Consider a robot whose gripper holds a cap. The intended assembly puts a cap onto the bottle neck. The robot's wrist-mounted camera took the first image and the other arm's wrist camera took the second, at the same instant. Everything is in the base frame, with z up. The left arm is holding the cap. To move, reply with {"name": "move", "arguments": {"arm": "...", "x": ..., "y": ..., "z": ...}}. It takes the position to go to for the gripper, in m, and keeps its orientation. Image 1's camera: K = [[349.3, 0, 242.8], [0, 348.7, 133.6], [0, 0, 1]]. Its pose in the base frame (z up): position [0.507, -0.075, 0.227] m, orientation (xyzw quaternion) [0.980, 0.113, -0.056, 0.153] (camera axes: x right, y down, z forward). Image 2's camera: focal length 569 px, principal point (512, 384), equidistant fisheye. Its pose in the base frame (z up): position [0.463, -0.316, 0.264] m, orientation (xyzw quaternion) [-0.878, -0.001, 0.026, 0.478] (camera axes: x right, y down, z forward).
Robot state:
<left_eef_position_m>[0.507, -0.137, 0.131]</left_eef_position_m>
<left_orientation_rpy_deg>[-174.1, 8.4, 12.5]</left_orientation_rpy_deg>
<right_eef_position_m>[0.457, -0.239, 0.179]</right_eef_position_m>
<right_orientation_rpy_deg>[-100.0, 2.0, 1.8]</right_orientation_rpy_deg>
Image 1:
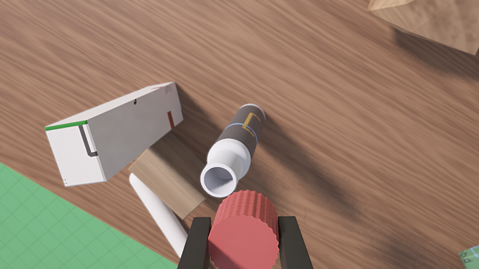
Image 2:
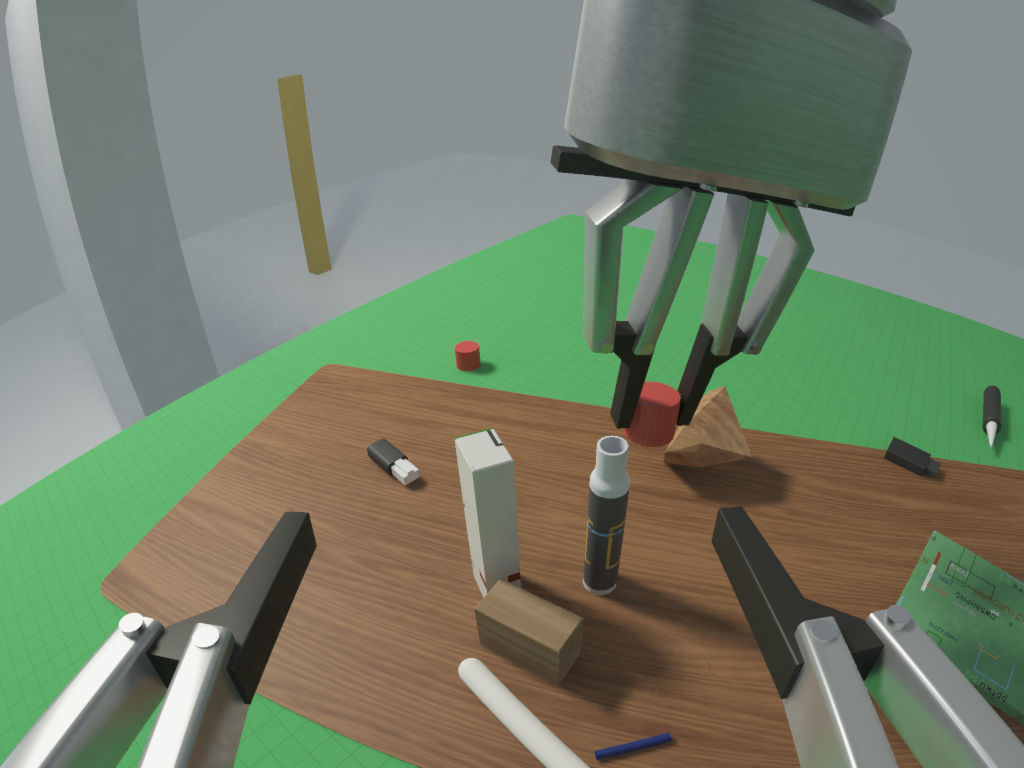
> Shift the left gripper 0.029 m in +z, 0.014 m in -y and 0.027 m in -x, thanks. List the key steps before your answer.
Now at [0.507, -0.137, 0.131]
Move by [-0.027, -0.014, 0.029]
x: 0.507 - 0.027 = 0.480
y: -0.137 - 0.014 = -0.151
z: 0.131 + 0.029 = 0.160
So: {"name": "move", "arguments": {"arm": "left", "x": 0.480, "y": -0.151, "z": 0.160}}
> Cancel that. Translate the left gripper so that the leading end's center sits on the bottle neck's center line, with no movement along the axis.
{"name": "move", "arguments": {"arm": "left", "x": 0.494, "y": -0.131, "z": 0.131}}
